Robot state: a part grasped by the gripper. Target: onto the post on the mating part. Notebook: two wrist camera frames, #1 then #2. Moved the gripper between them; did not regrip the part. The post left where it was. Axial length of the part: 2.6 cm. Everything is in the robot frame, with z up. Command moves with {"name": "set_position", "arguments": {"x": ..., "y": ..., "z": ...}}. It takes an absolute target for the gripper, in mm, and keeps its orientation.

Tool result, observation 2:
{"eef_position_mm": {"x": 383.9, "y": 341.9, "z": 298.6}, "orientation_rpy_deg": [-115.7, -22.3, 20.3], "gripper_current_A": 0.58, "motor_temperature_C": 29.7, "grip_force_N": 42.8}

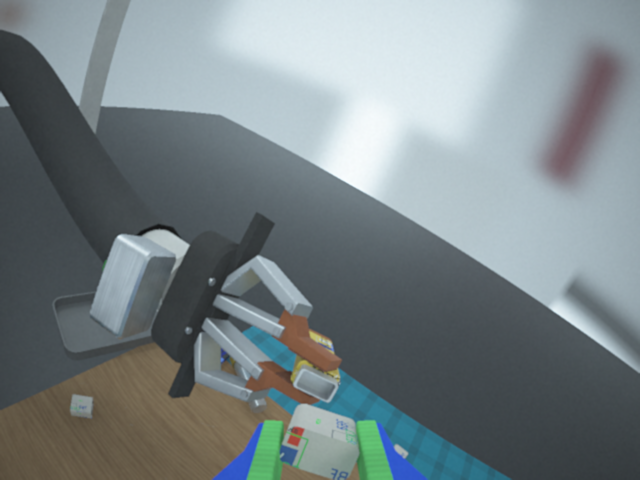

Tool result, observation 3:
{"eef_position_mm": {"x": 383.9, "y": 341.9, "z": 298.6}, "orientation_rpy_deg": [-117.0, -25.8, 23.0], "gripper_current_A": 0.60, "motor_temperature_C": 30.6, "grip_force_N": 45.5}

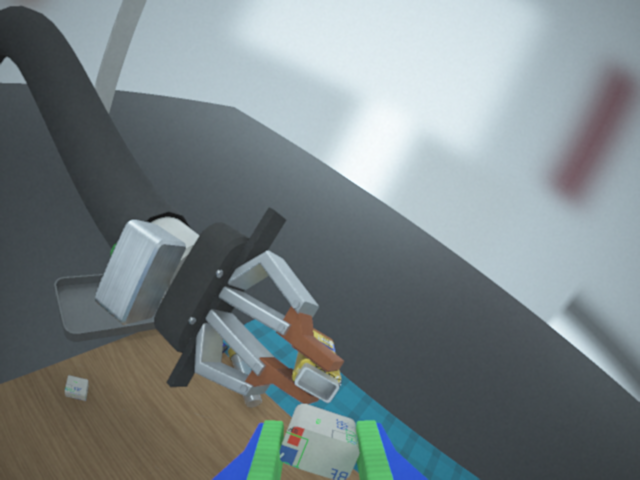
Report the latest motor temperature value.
30.6 C
